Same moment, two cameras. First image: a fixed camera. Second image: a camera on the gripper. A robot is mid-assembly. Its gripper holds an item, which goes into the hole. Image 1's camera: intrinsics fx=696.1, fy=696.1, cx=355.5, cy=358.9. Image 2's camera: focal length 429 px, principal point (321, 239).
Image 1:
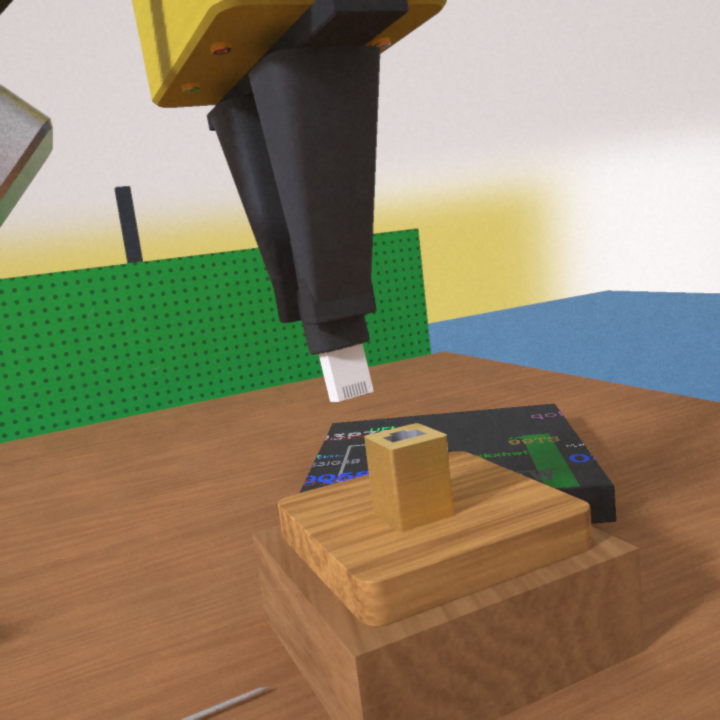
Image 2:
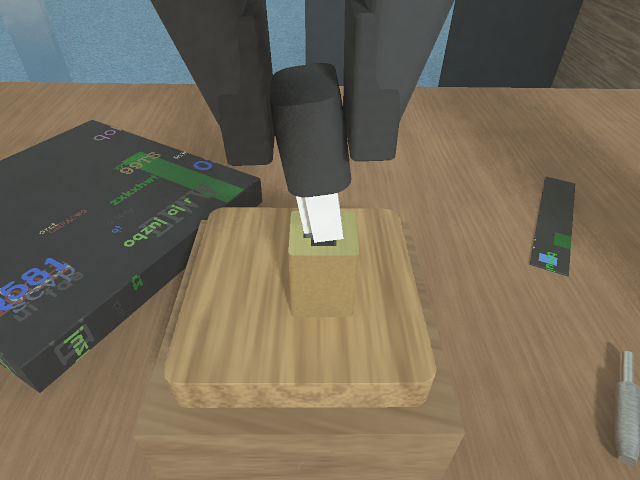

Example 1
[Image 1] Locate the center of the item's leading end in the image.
(352, 397)
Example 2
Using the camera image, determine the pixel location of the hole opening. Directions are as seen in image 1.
(404, 435)
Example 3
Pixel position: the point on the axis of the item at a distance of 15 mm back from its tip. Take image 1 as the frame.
(340, 348)
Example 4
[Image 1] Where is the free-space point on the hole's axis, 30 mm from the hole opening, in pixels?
(394, 341)
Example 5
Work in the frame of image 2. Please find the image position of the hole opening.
(323, 231)
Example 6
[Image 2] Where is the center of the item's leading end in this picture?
(327, 224)
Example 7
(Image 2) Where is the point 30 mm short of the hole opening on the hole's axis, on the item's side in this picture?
(326, 136)
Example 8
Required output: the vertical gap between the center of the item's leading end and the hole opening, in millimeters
15.8
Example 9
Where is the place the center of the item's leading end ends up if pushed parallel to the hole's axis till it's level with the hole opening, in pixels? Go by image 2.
(325, 271)
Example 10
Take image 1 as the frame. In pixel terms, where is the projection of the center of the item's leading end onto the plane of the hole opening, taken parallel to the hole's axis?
(358, 447)
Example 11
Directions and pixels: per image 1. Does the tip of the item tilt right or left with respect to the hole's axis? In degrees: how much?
7° right
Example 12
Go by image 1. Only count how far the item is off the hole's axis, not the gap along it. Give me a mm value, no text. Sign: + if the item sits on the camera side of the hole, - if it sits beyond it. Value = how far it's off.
7.1
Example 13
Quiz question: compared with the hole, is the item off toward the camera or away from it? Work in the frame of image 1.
Toward it
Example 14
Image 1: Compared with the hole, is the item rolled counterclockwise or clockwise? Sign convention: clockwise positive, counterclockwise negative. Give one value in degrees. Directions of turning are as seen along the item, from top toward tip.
-1
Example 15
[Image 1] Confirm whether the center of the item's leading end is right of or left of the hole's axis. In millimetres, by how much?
14.5 mm left
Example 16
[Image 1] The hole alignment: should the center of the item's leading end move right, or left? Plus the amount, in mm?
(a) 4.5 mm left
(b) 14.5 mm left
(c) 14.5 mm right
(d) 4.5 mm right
c
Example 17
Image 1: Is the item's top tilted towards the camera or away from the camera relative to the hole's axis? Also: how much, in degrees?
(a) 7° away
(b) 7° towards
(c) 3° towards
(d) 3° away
a
